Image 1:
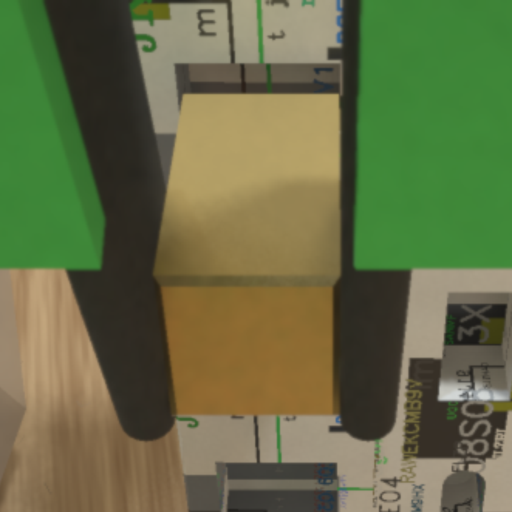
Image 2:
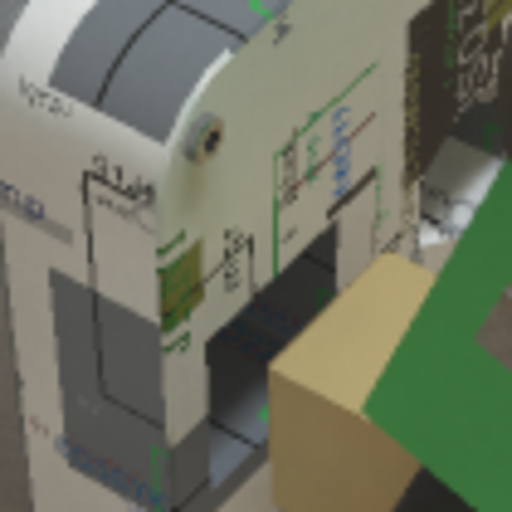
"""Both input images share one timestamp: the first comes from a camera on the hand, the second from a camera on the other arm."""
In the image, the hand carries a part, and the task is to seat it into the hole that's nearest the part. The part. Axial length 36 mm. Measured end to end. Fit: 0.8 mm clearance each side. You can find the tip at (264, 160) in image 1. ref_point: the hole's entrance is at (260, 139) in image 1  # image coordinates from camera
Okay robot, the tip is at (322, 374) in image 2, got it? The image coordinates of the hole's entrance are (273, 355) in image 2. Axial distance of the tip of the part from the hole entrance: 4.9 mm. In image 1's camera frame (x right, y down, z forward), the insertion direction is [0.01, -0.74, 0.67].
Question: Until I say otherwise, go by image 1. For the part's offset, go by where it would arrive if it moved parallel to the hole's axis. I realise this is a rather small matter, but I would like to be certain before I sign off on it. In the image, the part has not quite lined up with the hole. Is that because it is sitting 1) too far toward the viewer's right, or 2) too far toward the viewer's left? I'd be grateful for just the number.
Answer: 1
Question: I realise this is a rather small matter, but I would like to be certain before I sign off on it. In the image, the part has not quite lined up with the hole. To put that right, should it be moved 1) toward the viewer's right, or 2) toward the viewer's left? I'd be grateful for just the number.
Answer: 2
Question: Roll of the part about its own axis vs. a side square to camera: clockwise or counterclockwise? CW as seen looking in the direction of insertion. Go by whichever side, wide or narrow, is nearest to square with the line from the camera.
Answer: counterclockwise
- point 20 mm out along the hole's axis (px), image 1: (252, 234)
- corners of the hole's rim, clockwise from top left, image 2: (204, 342), (337, 216), (337, 367), (211, 491)
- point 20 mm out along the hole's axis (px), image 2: (458, 454)
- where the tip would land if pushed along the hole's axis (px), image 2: (278, 351)
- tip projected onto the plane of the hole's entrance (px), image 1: (266, 139)
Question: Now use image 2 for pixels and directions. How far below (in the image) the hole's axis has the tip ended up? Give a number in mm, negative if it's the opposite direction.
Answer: -1
